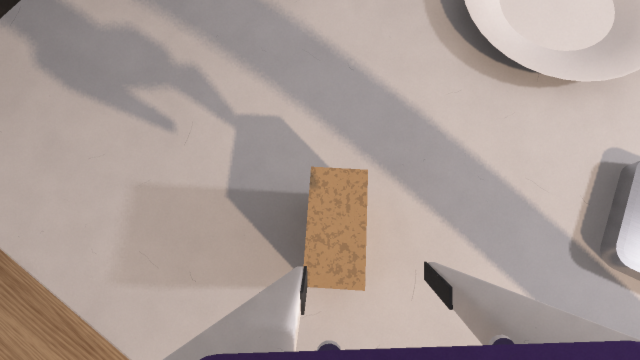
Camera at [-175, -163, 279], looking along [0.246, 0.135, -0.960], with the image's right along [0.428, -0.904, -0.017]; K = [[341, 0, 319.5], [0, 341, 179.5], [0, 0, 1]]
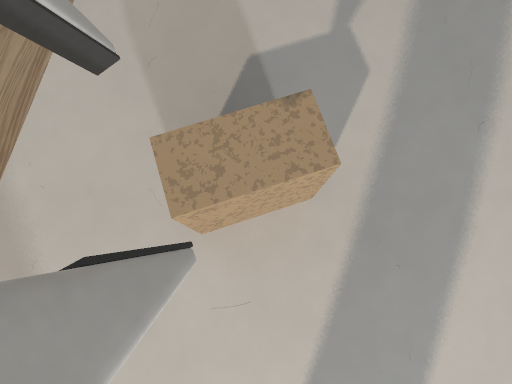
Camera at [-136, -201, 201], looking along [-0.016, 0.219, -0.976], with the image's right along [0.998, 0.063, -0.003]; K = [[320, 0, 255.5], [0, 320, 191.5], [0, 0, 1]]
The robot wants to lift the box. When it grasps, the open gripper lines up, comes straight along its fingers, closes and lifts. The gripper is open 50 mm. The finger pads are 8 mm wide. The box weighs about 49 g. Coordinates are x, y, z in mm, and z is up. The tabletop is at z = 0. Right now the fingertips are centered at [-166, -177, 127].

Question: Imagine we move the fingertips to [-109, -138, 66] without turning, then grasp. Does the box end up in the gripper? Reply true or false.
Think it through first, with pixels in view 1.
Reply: Open fingertips: [297, 168] and [373, 166]
Their height above the table: 66 mm
Way in: clear.
The fingers overlap it by 9 mm from their tips.
Width at the pads: 36 mm
Once gripped, the pads press on it head-on.
Weight: about 49 g
Center of mass: [335, 233]
The pads can hold that.
Answer: true
